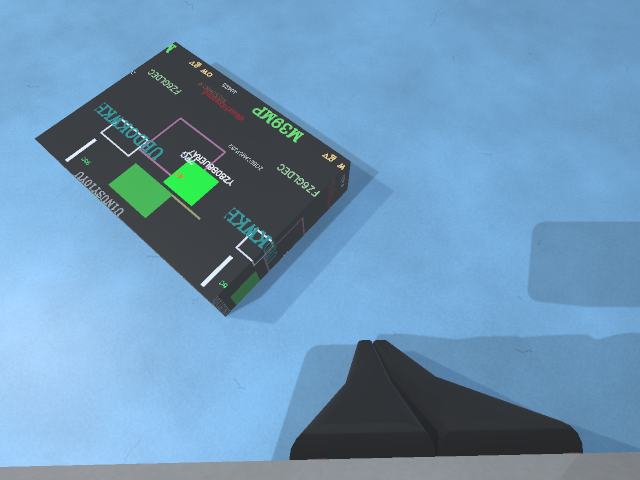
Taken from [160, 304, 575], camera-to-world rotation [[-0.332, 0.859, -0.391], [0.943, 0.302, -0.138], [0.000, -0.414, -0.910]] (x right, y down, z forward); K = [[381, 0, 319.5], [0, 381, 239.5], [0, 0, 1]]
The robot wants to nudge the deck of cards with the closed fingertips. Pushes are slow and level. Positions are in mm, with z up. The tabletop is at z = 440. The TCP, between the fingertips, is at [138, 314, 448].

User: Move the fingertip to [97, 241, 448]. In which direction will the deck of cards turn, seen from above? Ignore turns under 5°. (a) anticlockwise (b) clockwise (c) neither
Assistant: c

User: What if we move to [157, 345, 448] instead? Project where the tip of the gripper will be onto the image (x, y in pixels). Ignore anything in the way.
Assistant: [458, 450]

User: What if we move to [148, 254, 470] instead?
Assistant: [166, 302]

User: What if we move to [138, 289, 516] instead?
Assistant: [280, 245]
